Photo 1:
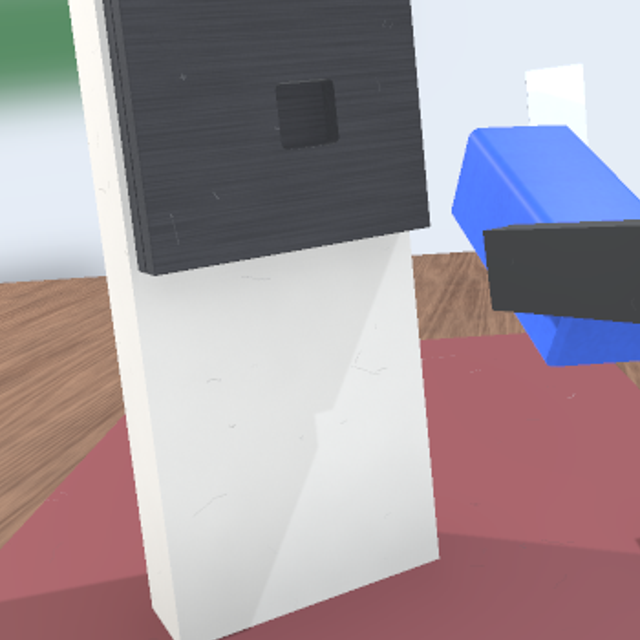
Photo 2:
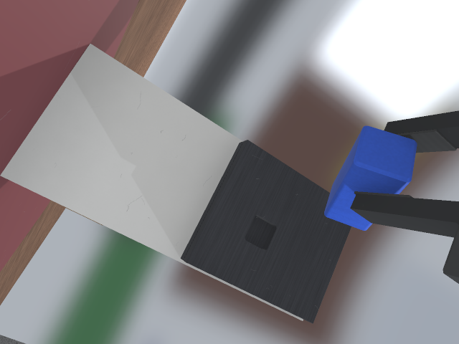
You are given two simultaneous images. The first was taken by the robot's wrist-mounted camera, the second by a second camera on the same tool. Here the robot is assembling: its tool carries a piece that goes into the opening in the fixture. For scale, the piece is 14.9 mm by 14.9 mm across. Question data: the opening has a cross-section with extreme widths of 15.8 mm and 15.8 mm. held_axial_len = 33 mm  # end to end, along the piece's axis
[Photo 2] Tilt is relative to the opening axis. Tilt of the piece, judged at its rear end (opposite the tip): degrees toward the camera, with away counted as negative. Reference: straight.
25°
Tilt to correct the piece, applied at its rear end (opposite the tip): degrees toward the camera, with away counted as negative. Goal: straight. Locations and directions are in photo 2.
-25°
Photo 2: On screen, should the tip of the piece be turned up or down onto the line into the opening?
up
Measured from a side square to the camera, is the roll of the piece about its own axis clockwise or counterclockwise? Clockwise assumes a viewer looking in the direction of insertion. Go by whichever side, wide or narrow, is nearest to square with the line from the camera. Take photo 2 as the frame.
Counterclockwise
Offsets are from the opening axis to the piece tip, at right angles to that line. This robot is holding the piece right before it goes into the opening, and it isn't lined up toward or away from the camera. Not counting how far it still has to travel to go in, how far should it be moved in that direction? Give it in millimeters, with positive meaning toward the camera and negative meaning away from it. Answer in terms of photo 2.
-8.7 mm
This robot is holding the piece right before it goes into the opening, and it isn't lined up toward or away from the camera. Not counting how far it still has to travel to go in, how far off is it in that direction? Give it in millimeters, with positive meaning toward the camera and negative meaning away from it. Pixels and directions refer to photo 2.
+8.7 mm
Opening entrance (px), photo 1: [307, 113]
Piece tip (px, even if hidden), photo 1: [506, 169]
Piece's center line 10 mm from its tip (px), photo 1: [536, 207]
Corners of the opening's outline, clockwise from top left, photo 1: [274, 83], [333, 77], [339, 143], [282, 150]
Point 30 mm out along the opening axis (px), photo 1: [378, 101]
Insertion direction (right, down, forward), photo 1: [-0.38, -0.07, 0.92]
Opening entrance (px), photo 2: [261, 232]
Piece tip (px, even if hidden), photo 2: [348, 206]
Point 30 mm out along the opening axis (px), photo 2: [288, 239]
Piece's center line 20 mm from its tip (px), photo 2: [369, 176]
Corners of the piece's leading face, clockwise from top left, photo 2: [334, 185], [371, 197], [363, 229], [325, 215]
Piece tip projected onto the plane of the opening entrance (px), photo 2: [251, 201]
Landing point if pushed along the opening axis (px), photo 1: [266, 177]
